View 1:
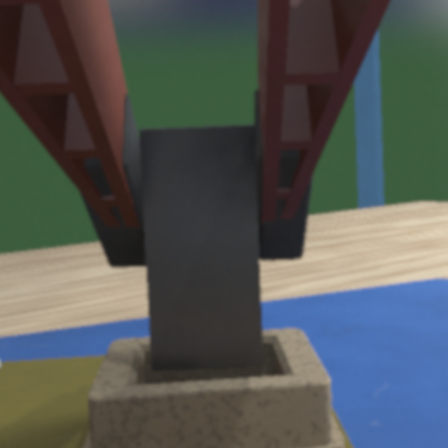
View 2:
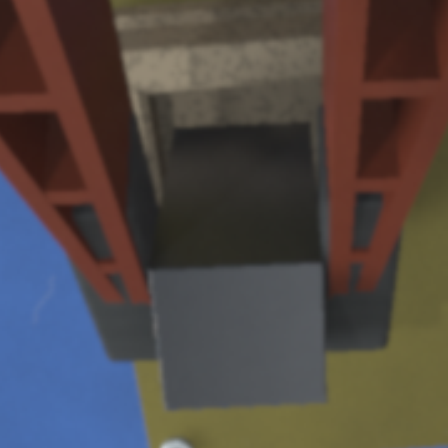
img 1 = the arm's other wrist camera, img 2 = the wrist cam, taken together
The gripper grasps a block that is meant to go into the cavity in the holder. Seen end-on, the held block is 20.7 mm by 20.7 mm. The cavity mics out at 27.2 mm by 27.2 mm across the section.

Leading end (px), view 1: (209, 354)
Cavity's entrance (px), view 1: (209, 358)
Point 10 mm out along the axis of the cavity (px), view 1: (206, 307)
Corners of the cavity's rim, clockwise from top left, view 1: (143, 345), (272, 336), (286, 373), (132, 383)
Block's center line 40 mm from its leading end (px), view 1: (200, 151)
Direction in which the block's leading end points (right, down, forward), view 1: [0.04, 1.00, 0.07]
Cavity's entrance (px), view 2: (246, 171)
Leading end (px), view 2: (246, 185)
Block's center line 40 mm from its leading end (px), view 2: (241, 319)
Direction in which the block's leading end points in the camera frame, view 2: [-0.06, -0.48, 0.88]
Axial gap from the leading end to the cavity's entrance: 0.1 mm
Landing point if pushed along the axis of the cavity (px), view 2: (246, 185)
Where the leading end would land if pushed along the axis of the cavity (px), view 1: (209, 354)
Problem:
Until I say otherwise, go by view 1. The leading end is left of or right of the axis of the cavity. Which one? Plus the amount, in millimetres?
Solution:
Right, 0.2 mm
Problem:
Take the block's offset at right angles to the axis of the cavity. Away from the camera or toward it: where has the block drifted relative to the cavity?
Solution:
Away from it
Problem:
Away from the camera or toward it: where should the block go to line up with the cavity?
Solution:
Toward it
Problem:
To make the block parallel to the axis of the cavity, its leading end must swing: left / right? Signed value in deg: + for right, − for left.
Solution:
0
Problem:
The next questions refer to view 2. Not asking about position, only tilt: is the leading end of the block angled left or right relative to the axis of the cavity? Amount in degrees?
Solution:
0°
